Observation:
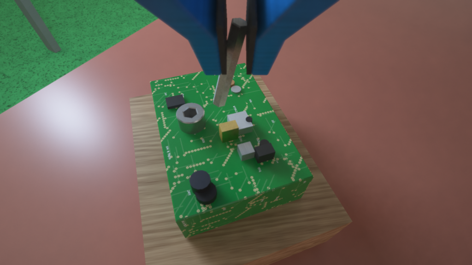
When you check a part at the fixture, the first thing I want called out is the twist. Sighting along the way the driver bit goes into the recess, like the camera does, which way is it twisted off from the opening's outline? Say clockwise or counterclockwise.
clockwise
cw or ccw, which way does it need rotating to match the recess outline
ccw
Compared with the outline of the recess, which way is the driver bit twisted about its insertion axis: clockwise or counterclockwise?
It's twisted clockwise.
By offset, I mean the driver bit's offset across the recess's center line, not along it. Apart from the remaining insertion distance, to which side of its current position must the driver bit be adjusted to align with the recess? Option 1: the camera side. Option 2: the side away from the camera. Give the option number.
2
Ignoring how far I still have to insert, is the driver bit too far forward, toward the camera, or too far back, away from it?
It's too far forward.
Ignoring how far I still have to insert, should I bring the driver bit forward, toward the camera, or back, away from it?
I should bring it back.
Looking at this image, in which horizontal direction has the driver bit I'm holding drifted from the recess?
To the right.
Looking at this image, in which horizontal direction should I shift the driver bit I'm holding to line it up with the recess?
To the left.
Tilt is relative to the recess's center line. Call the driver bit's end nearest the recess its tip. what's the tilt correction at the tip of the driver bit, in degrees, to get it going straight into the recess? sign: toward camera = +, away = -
+3.4°
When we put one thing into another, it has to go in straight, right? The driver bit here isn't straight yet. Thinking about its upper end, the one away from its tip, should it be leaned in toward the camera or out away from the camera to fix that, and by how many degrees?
Out away from the camera, 3.4 degrees.
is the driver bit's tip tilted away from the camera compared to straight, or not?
yes
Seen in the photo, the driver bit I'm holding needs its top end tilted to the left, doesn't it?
Yes
